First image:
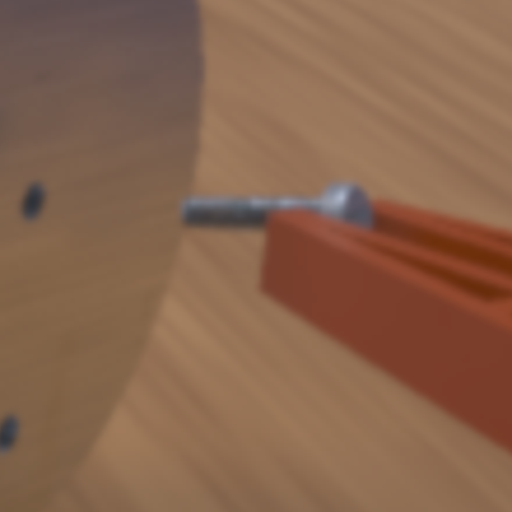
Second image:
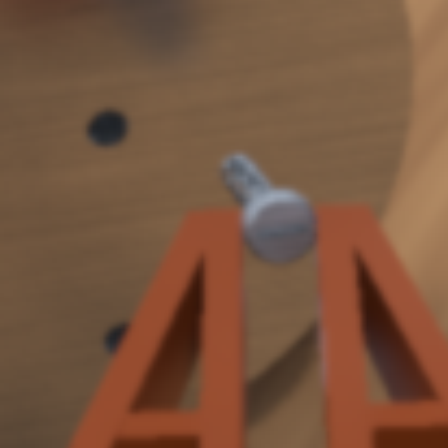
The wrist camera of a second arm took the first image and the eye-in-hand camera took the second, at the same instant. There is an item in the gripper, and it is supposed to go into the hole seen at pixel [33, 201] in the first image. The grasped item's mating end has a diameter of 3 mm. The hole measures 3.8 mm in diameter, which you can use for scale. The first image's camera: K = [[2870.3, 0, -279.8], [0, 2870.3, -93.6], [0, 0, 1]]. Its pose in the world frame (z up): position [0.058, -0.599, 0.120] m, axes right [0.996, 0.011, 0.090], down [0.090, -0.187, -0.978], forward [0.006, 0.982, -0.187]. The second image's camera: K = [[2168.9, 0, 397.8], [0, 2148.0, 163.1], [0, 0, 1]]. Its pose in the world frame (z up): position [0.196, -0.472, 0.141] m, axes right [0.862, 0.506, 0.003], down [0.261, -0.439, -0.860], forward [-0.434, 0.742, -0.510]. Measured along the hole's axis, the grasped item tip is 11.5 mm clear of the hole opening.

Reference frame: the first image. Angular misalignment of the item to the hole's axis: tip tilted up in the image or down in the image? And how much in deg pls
Down, 13°
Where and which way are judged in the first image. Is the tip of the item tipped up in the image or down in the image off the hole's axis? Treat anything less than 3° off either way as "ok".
Down
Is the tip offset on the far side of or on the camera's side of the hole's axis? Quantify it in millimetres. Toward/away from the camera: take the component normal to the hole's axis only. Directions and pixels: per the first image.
Far side, 8 mm
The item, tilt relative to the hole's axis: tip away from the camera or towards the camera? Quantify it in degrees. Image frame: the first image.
Away, 7°
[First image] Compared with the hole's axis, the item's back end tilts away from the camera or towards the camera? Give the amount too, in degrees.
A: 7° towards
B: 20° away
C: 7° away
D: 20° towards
A
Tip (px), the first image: (189, 213)
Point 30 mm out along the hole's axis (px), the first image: (317, 291)
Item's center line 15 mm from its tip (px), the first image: (329, 215)
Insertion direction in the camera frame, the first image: [-0.74, -0.19, 0.64]
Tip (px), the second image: (237, 171)
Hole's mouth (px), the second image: (107, 128)
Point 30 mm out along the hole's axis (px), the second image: (189, 312)
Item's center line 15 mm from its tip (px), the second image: (274, 220)
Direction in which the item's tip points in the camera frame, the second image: [-0.26, -0.26, 0.93]
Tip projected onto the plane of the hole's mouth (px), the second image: (203, 108)
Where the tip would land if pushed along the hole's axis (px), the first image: (87, 181)
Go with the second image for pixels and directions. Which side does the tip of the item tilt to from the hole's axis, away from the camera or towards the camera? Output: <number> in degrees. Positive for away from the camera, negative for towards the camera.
+15
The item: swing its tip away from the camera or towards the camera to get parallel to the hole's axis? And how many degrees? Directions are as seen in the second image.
Towards, 15°
